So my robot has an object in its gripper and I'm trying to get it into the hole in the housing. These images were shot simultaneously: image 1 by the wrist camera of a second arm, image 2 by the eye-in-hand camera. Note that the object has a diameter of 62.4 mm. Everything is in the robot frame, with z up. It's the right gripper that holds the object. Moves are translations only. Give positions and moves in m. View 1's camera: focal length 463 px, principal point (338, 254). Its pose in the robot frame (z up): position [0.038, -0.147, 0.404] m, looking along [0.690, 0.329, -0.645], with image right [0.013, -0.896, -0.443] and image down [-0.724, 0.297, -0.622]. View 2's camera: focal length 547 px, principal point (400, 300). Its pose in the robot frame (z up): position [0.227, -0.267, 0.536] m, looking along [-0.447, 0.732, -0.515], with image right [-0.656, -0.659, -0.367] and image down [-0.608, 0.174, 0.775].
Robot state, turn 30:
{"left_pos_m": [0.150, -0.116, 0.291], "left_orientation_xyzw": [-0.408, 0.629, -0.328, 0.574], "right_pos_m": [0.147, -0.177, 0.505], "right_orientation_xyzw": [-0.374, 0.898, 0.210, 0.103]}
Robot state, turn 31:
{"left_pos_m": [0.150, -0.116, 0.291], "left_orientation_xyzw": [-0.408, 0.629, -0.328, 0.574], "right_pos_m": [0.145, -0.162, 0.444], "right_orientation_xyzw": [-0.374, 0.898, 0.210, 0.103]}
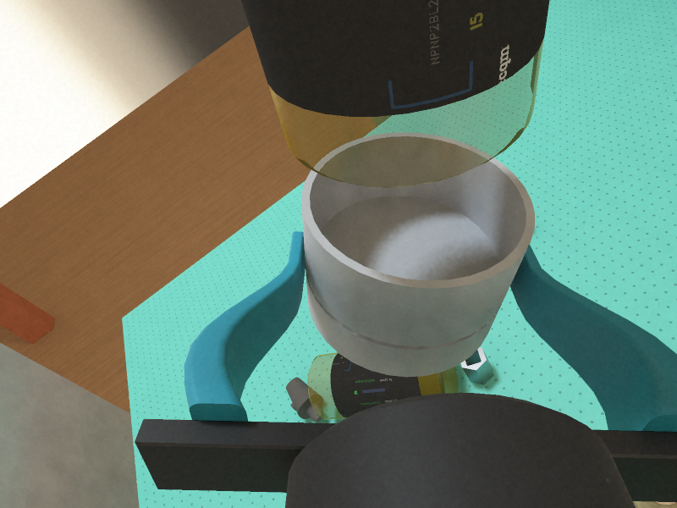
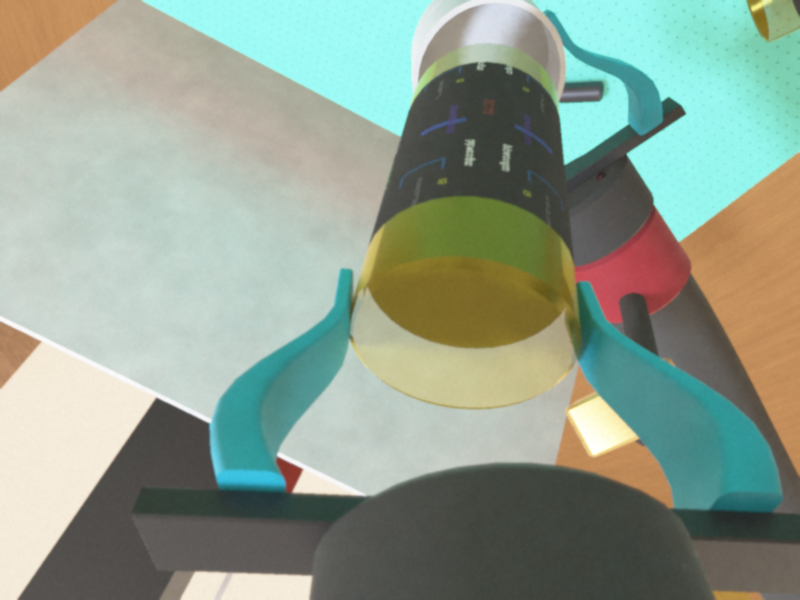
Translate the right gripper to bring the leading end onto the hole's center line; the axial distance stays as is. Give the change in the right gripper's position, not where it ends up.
[0.001, -0.007, -0.003]
